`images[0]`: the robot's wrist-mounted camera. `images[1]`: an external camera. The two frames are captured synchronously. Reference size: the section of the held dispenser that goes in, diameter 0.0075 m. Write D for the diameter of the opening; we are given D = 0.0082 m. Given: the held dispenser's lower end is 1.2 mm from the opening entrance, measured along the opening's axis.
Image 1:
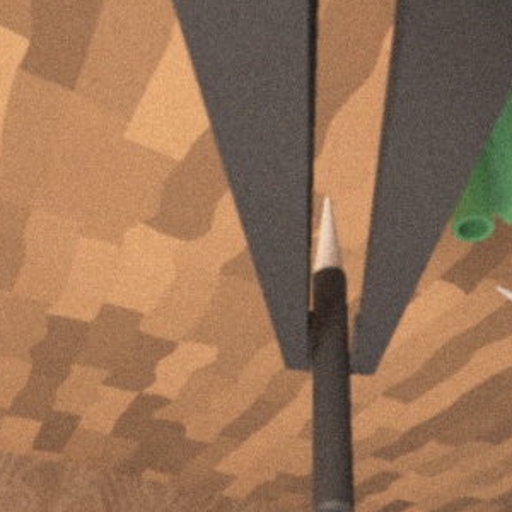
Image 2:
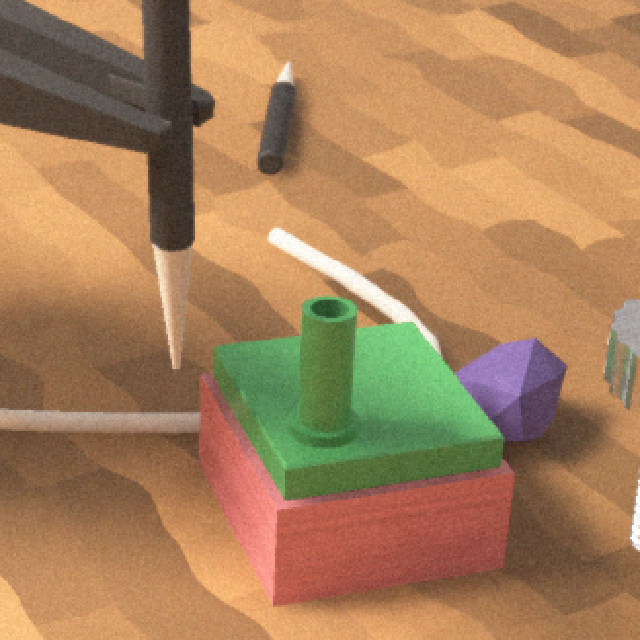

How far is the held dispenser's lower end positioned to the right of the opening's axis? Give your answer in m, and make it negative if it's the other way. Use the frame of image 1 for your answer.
-0.0391
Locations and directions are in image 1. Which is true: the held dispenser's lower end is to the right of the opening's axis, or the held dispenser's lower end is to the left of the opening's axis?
Left
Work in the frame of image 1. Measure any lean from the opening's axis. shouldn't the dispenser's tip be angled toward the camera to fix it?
yes
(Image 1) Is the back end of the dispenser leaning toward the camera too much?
Yes
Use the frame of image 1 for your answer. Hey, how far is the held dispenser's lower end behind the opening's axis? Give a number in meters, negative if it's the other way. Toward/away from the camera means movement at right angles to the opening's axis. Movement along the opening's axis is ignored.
-0.0159
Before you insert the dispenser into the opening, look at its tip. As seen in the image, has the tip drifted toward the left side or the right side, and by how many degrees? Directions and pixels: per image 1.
The left side, 3 degrees
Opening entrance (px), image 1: (472, 229)
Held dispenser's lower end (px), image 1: (327, 198)
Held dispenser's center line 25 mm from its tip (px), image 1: (329, 271)
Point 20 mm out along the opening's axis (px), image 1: (477, 288)
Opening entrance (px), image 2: (330, 308)
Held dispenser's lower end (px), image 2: (176, 367)
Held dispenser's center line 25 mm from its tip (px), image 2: (173, 249)
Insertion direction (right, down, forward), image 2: [-0.04, 0.86, 0.51]
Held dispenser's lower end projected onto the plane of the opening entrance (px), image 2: (176, 372)
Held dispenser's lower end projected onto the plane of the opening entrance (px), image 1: (328, 195)
